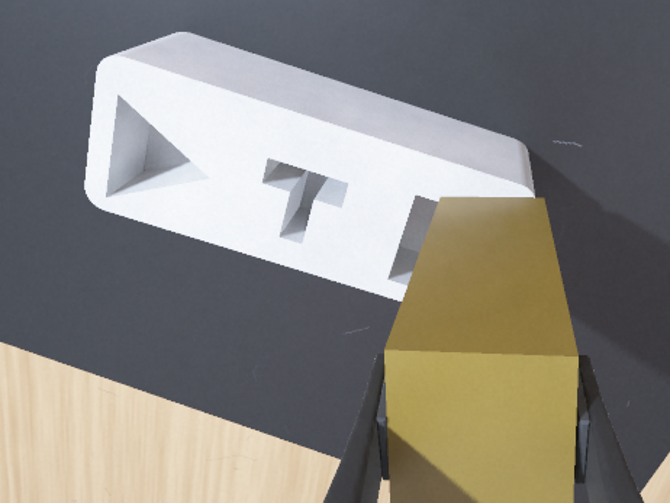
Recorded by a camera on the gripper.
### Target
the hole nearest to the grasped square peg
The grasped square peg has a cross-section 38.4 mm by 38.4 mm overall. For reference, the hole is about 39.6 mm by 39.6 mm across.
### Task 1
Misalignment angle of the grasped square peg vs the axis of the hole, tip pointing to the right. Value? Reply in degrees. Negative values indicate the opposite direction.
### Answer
2
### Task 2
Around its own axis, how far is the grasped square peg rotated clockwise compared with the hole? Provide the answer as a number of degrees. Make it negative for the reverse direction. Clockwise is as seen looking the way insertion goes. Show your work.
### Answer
Across its tip, its midline runs from (441, 244) to (543, 246)
Matched to the hole, that would run from (443, 229) to (539, 262)
So it's rolled about 19° anticlockwise
So: -19
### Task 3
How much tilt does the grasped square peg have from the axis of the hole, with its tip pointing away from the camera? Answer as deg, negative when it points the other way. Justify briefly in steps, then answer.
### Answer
Tip at (491, 245)
50 mm back along its center line: (488, 306)
If it were straight, that would be at (491, 328)
The difference has a component of 20.0 px nearer to the camera
At about 2.8 px/mm, that's 20.0 / 2.8 = 7.1 mm
Its back end leans asin(7.1 / 50) = 8° that way, so its tip points further from the camera
So: 8
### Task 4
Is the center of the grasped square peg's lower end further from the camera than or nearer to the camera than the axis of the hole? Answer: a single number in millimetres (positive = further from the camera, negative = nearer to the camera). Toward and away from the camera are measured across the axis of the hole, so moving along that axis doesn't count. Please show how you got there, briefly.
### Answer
Tip at (491, 245), hole at (449, 253)
Gap along the axis ≈ 4.7 mm
Pushed straight in, it lands at (491, 239)
Its miss has a component of 16.7 px nearer to the camera
Scale that way ≈ 2.27 px/mm
Offset = 16.7 / 2.27 = 7.4 mm
So: -7.4
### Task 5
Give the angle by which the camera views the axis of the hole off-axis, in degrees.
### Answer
30°
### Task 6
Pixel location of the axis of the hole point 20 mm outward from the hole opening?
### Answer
(445, 281)
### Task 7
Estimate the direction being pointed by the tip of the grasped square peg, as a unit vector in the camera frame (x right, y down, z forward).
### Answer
[0.08, -0.22, 0.97]
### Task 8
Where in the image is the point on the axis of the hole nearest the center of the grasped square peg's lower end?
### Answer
(448, 259)
